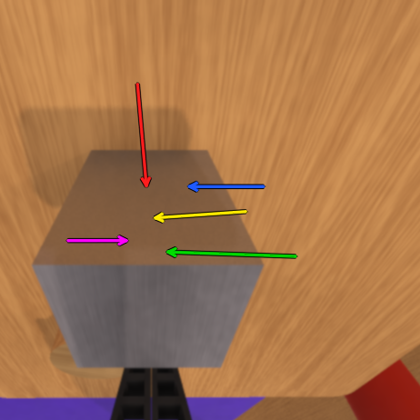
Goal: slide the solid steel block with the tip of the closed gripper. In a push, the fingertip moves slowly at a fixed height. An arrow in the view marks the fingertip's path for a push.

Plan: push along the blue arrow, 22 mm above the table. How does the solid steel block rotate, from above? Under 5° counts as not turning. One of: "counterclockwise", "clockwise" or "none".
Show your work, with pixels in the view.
The push goes from (263, 186) to (189, 186).
In the view, it goes mostly left.
The center of mass is at (149, 247). Projected to the push's height, it's at (149, 230).
The push's line passes above the center of mass.
Pushing left, above the center of mass, turns it counterclockwise.
Answer: counterclockwise
